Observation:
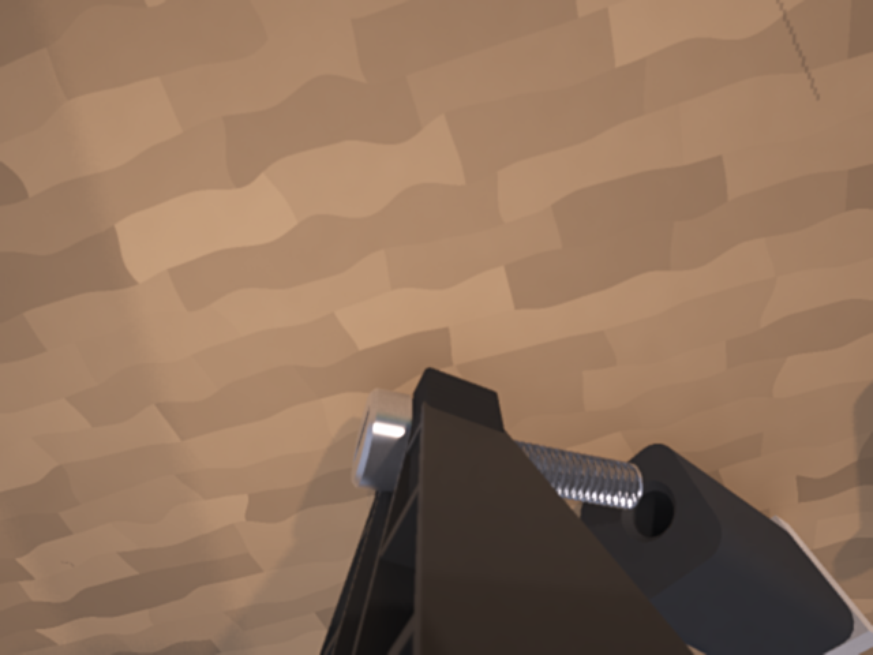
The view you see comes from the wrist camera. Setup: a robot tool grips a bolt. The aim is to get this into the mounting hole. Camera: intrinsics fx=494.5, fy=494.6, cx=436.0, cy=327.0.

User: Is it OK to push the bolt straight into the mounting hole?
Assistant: Not yet. Swing the bolt's tail end 20 degrees up in the image and 8 degrees toward the camera, pivoting on its leading end. Move the bolt 2.7 mm down in the image. Then guide it straight in.
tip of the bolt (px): [629, 486]
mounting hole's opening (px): [647, 510]
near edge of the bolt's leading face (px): [642, 495]
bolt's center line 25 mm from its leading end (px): [540, 469]
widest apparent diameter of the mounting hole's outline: 48 px
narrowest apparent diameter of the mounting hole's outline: 40 px
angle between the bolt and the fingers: 86 degrees
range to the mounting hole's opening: 14.9 cm
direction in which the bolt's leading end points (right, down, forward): [0.95, 0.23, 0.19]
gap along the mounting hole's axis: 9.0 mm
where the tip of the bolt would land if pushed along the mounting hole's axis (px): [652, 500]
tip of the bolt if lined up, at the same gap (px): [624, 495]
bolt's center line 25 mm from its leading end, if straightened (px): [560, 441]
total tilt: 21 degrees
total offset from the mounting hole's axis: 2.7 mm
